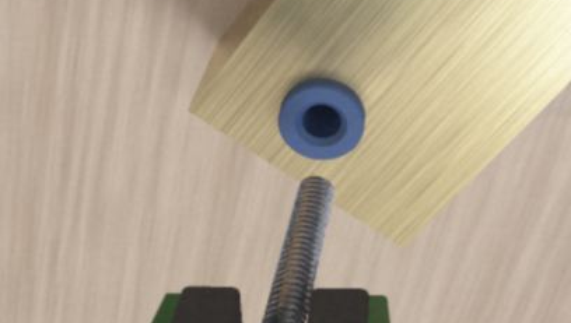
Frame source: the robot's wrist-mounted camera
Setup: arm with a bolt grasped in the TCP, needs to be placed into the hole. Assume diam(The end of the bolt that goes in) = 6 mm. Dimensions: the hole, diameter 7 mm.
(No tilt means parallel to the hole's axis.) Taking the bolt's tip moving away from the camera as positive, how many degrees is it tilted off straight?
-6°
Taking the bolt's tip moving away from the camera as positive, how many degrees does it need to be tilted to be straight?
6°
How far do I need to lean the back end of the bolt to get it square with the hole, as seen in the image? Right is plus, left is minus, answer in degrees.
3°
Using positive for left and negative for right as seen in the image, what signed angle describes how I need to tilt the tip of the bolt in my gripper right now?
3°
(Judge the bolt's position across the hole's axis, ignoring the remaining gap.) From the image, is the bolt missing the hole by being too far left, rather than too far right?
No
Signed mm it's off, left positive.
-1 mm
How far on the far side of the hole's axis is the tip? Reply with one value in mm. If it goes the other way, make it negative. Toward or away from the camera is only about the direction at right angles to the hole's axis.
4
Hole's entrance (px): (321,124)
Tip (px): (316,188)
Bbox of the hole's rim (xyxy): [301, 107, 341, 141]
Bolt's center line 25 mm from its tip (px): (288,306)
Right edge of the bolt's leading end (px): (334,191)
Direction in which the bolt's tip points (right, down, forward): [0.07, -0.52, 0.85]
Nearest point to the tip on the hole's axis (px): (313,169)
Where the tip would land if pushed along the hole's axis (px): (323,142)
